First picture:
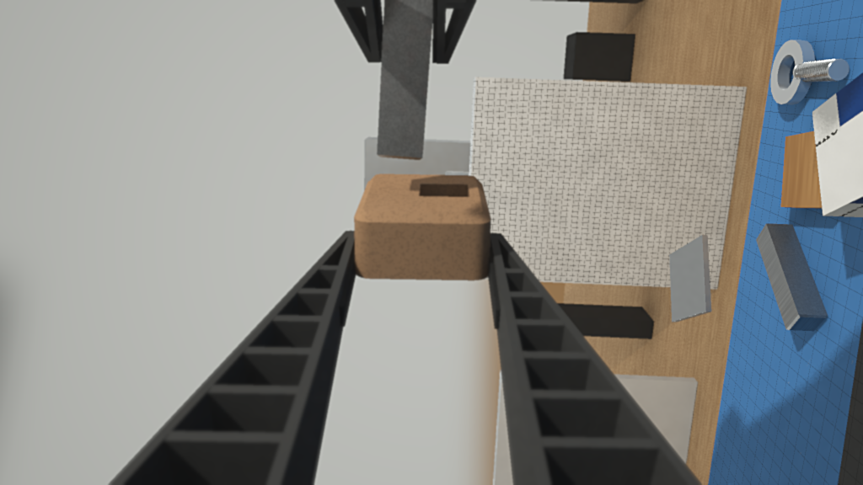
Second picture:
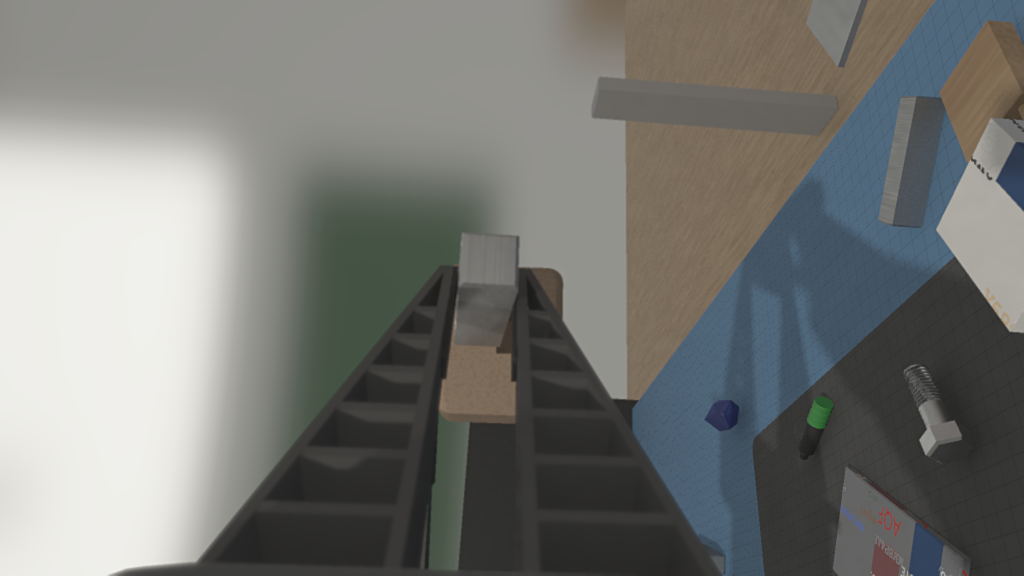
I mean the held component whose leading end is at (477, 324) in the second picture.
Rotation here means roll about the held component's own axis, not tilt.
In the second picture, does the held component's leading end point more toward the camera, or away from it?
away
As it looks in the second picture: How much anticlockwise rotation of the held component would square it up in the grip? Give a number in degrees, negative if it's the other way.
0
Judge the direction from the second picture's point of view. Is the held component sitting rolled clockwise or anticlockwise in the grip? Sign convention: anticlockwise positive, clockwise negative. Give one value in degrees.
0
